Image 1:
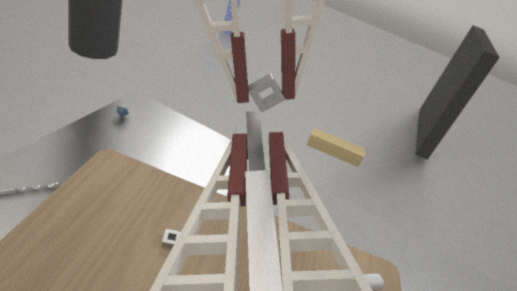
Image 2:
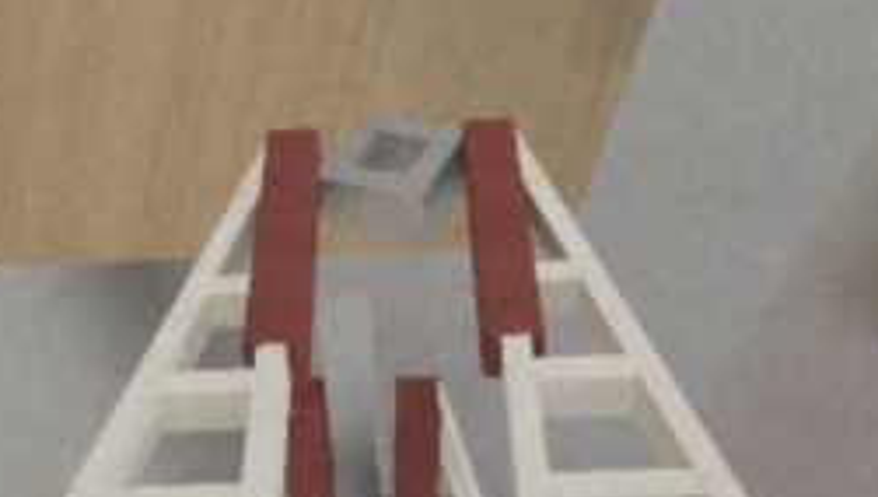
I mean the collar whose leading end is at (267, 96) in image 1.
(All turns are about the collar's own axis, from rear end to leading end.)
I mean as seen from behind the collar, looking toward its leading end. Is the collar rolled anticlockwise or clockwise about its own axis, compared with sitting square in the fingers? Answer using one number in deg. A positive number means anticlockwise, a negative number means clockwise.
-25
